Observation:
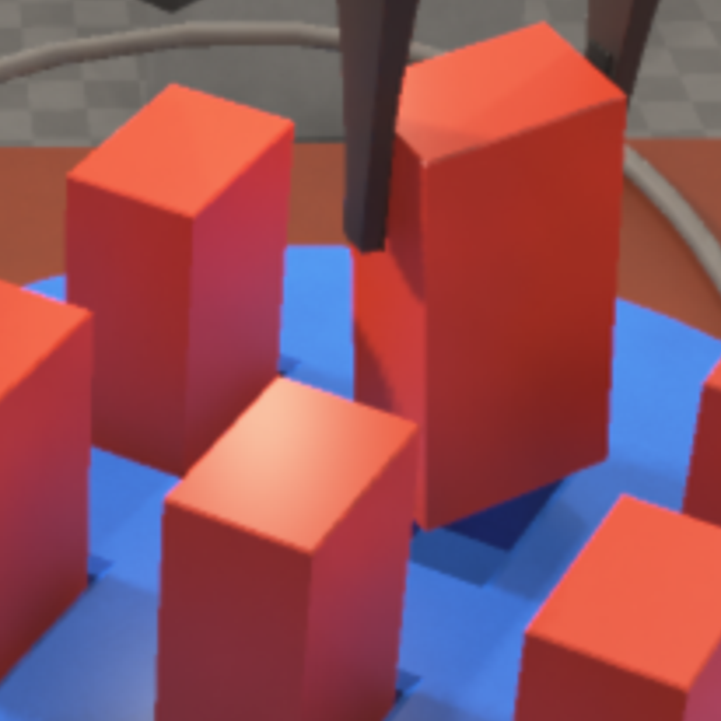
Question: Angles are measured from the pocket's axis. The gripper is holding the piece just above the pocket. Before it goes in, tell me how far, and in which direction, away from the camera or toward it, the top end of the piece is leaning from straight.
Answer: 5 degrees, toward the camera

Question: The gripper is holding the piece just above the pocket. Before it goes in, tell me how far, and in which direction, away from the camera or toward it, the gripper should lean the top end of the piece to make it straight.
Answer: 5 degrees, away from the camera

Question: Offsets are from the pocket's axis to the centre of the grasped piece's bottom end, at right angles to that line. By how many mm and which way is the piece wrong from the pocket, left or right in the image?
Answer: 3 mm right

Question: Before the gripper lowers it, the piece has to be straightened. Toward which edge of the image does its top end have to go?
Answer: Right

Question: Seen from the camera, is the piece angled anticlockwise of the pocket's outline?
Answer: No

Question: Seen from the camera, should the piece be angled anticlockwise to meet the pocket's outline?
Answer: Yes
